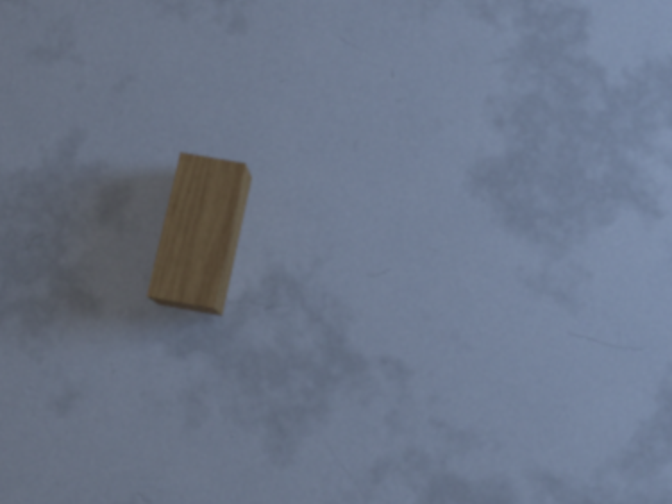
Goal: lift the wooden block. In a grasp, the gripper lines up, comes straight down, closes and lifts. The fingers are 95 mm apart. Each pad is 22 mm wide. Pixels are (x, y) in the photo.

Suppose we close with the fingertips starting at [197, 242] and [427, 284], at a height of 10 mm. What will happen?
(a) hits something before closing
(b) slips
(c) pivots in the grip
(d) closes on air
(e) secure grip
a
